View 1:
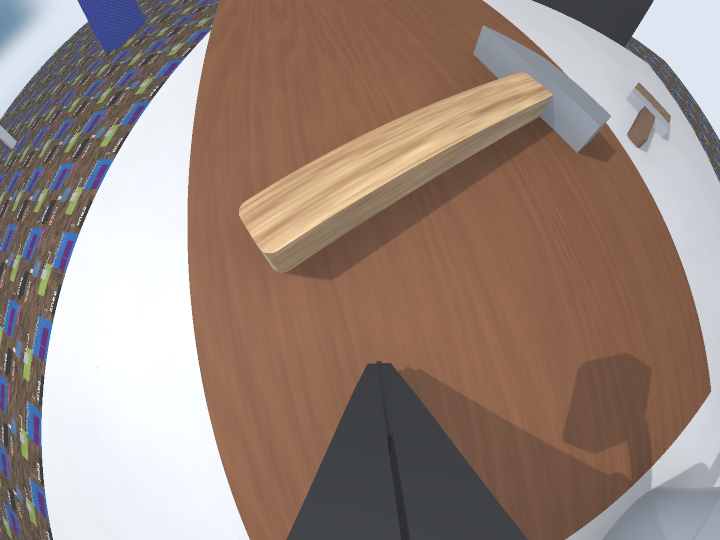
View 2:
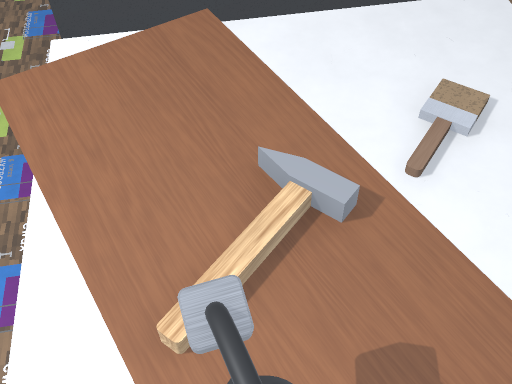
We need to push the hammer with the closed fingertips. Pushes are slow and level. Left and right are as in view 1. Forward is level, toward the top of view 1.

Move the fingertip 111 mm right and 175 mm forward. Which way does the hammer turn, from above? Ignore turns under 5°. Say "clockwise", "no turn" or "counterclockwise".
clockwise
